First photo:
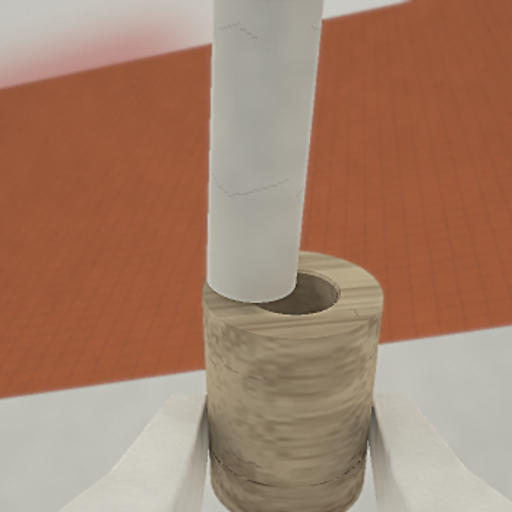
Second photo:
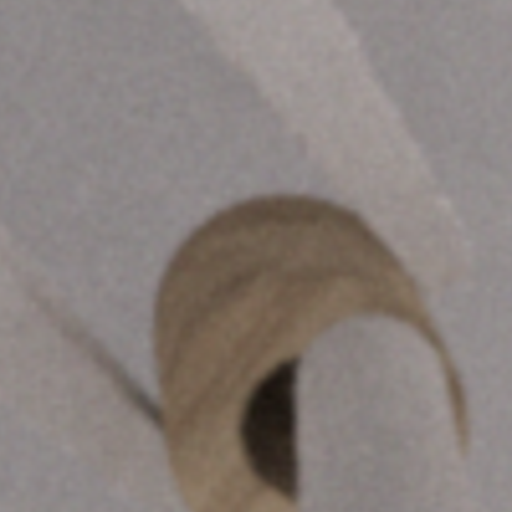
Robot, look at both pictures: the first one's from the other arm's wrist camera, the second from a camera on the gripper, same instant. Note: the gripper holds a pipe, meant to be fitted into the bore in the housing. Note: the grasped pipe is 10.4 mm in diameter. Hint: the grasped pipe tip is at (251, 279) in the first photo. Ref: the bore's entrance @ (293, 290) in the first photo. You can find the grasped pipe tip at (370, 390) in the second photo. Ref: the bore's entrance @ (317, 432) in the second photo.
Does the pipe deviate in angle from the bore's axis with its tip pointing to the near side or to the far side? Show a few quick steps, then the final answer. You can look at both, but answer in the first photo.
If it were straight, the pipe would be seen about 62° from end-on
It's seen about 60° from end-on
Its rear end leans 62 - 60 = 2° to the near side, so its tip points to the far side
Answer: far side
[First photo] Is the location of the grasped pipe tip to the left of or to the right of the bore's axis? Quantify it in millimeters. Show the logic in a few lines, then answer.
Tip at (251, 279), bore at (293, 290)
Gap along the axis ≈ 1.6 mm
Pushed straight in, it lands at (251, 291)
Its miss has a component of 41.6 px left
Scale that way ≈ 8.52 px/mm
Offset = 41.6 / 8.52 = 4.9 mm
Answer: 4.9 mm left
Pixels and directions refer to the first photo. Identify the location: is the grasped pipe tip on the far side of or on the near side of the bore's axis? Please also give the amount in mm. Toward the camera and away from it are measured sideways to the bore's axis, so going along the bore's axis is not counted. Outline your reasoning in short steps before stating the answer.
The first photo: tip at (251, 279), bore at (293, 290)
The second photo: tip at (370, 390), bore at (317, 432)
Let g be the gap along the axis, d the offset away from the first photo's camera, and s the offset to the right in the first photo
s ≈ -4.9 mm
In the first photo it looks 1.1 mm out along the axis: 0.88 g + 0.48 d + 0.01 s = 1.1
In the second photo it looks -1.8 mm out along the axis: 0.28 g + 0.88 d + 0.39 s = -1.8
Solving: g = 1.5 mm, d = -0.4 mm
Answer: 0.4 mm to the near side
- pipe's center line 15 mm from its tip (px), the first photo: (259, 153)
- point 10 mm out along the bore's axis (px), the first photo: (295, 210)
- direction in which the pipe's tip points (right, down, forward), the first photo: [-0.10, 0.79, 0.61]
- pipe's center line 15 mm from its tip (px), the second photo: (378, 454)
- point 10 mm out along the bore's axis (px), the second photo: (329, 473)
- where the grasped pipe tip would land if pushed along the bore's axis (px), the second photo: (368, 384)
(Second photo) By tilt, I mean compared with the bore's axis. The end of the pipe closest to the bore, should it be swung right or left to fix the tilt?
It should be swung left.
